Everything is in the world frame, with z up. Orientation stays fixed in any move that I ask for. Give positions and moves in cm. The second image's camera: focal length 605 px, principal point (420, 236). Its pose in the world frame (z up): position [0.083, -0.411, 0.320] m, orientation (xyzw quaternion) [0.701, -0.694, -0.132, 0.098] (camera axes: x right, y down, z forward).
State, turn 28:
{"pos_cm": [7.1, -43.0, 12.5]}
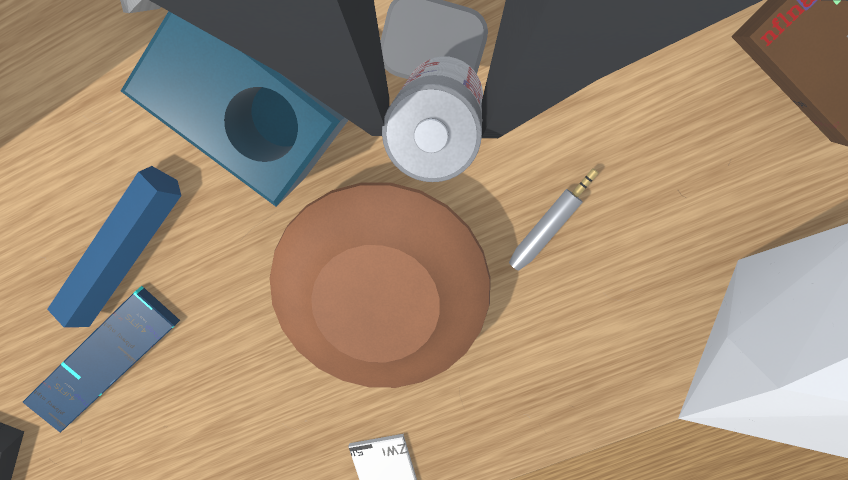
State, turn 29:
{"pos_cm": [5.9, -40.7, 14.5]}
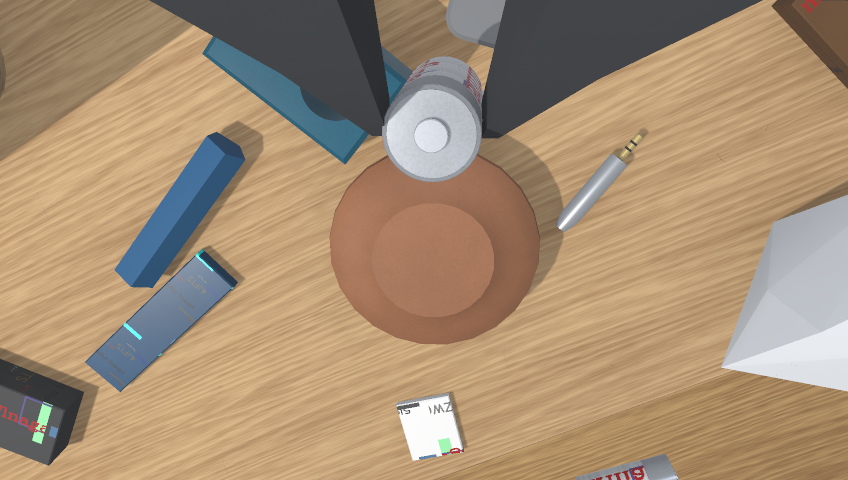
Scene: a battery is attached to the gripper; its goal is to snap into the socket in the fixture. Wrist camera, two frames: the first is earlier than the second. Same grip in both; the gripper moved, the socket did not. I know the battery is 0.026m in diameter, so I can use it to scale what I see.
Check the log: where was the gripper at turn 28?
[7.1, -43.0, 12.5]

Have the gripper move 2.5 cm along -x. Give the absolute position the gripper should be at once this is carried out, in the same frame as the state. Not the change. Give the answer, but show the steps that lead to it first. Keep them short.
Now at [5.9, -40.7, 14.5]
Move by [-2.5, 0.0, 0.0]
x: 5.9 - 2.5 = 3.4
y: -40.7 + 0.0 = -40.7
z: 14.5 + 0.0 = 14.5
Answer: [3.4, -40.7, 14.5]

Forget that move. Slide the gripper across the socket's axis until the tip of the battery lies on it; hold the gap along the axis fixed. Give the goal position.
[6.0, -36.5, 14.5]
